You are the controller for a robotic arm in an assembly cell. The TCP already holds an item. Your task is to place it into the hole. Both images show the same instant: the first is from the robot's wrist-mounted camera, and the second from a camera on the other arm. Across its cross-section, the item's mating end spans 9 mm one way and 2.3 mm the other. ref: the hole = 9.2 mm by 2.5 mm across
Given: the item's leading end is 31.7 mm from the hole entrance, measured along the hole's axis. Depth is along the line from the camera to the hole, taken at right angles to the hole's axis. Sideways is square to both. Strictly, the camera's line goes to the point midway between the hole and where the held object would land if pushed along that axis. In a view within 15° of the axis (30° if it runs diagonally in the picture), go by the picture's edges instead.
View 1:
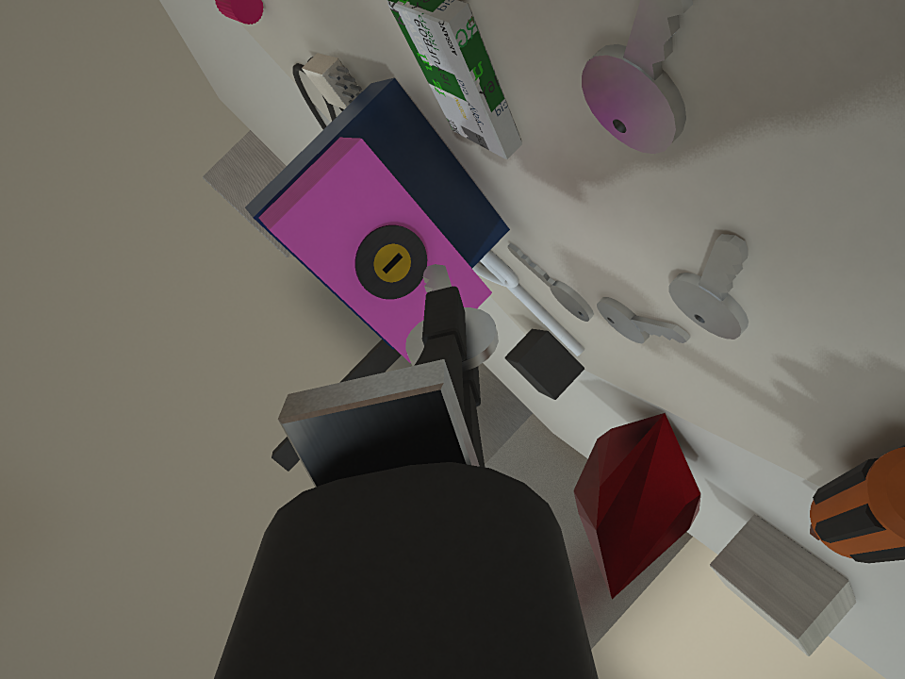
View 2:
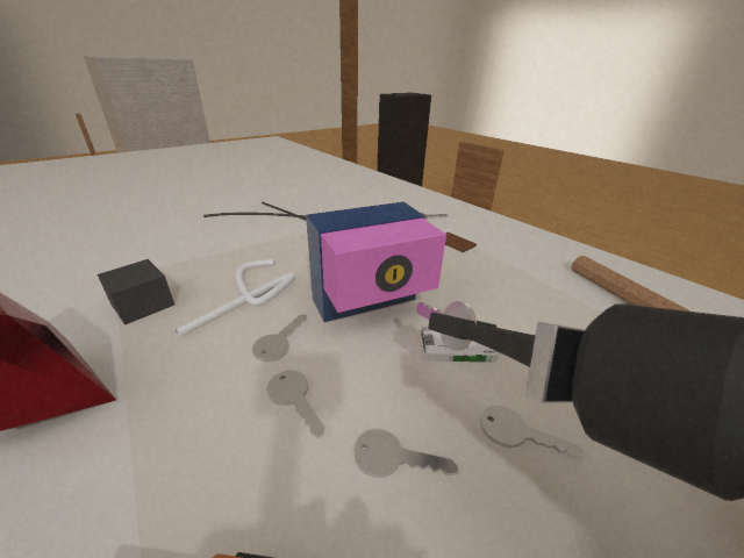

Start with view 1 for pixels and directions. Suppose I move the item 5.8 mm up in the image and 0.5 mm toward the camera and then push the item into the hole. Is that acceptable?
No. That move goes the wrong way. Tilt the item's rear end 20° up in the image and 4° away from the camera, pivoting on its tip. Turn it 22° counterclockwise, as seen from its rear end. Move the item 5.8 mm down in the image and 0.5 mm toward the camera. Then slide it straight in.
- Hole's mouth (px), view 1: (392, 263)
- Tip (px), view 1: (432, 268)
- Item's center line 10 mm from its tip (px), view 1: (436, 282)
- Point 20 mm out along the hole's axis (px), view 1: (410, 274)
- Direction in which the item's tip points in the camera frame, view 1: [-0.16, -0.57, 0.81]
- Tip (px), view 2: (418, 305)
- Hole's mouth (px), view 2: (394, 274)
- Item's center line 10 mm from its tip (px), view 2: (426, 309)
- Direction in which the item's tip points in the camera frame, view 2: [-0.36, -0.17, 0.92]
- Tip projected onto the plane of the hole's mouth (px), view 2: (395, 280)
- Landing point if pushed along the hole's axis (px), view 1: (401, 250)
